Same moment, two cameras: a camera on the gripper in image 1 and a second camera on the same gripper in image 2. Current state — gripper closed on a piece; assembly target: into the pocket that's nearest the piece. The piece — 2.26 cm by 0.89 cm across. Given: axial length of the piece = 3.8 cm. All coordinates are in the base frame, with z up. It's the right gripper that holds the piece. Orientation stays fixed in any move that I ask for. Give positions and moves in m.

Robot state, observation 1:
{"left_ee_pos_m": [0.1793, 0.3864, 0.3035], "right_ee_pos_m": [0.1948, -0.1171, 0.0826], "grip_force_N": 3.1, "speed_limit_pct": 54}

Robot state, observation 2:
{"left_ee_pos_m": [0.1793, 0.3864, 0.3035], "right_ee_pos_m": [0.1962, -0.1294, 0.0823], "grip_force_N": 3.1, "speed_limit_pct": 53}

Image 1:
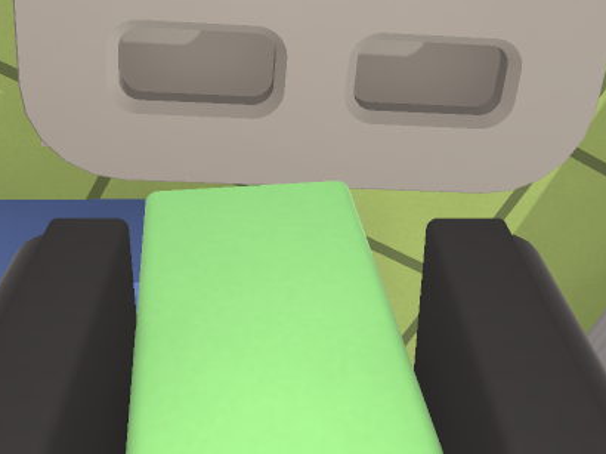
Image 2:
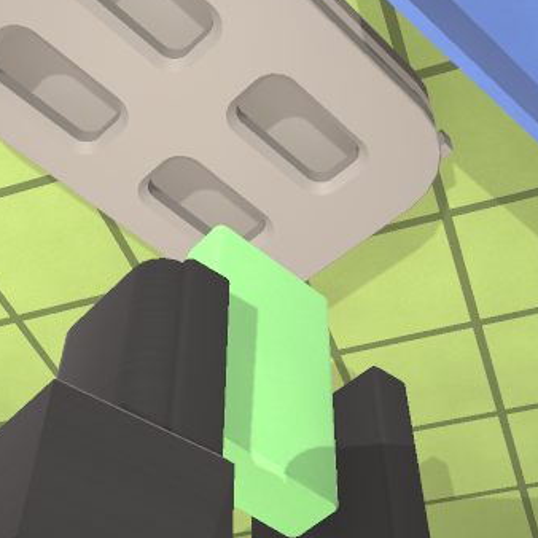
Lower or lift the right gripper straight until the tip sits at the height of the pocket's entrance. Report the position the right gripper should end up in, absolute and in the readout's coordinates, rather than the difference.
[0.1962, -0.1294, 0.0342]
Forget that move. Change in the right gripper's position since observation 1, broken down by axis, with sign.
[0.0014, -0.0123, -0.0003]
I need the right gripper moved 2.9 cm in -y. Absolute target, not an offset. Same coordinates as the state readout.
[0.1962, -0.1584, 0.0823]
